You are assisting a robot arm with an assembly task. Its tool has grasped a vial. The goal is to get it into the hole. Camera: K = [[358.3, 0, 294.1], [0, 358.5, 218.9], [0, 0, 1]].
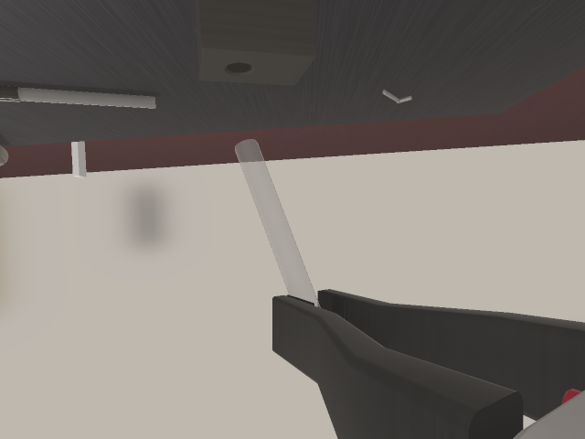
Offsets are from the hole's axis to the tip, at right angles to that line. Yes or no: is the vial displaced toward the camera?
Yes

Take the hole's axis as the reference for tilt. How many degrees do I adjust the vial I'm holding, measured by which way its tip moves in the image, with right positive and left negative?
16.6°

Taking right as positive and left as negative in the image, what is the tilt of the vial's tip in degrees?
-16.6°

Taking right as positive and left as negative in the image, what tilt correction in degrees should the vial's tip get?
16.6°

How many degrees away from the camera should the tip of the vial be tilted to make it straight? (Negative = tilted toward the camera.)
-7.4°
